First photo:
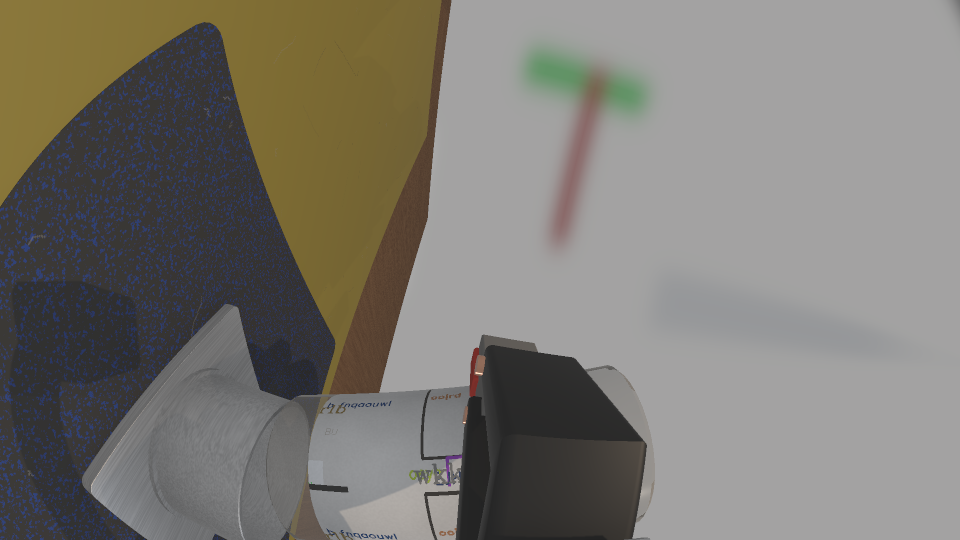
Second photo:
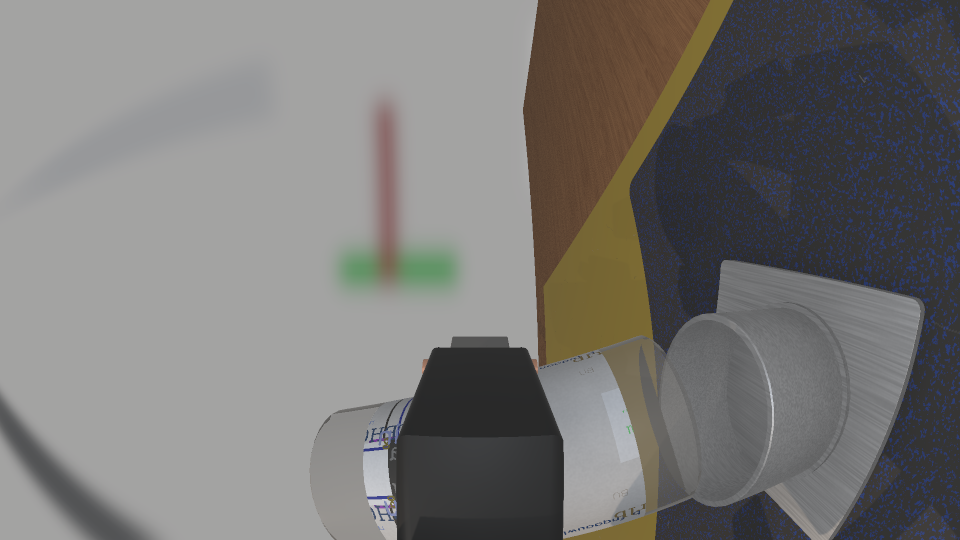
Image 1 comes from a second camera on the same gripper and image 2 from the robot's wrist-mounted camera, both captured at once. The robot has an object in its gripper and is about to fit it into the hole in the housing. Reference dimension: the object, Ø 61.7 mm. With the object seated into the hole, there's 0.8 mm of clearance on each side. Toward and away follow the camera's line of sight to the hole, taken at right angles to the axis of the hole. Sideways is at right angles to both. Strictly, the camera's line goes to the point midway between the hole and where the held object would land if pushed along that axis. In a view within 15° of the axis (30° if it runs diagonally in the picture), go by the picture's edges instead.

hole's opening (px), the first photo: [280, 479]
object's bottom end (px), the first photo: [308, 469]
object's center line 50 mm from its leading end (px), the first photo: [430, 471]
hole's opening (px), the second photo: [703, 412]
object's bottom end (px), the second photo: [666, 416]
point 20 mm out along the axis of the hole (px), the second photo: [654, 421]
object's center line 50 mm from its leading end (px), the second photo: [529, 458]
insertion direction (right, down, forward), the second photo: [1.00, 0.00, 0.00]
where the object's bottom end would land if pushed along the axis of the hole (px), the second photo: [691, 412]
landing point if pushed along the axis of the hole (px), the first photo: [284, 461]
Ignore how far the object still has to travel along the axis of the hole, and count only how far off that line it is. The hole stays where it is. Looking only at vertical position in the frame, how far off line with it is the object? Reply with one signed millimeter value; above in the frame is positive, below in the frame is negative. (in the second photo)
+1.0 mm
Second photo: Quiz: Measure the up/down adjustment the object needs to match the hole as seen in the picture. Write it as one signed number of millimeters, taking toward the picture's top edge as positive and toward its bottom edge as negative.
-1.0 mm
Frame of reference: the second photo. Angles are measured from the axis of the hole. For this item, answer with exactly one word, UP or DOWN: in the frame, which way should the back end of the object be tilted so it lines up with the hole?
UP
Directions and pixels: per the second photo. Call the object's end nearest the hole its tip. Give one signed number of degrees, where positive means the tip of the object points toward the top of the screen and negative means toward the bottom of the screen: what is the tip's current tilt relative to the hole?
11
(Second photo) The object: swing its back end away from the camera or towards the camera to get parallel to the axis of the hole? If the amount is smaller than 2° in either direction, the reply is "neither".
towards
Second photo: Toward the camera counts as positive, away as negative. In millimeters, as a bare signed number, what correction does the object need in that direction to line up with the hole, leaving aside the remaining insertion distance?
7.9
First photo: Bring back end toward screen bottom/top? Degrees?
Toward screen bottom, 11°
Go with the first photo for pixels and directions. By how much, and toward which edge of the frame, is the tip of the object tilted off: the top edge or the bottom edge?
11° toward the bottom edge
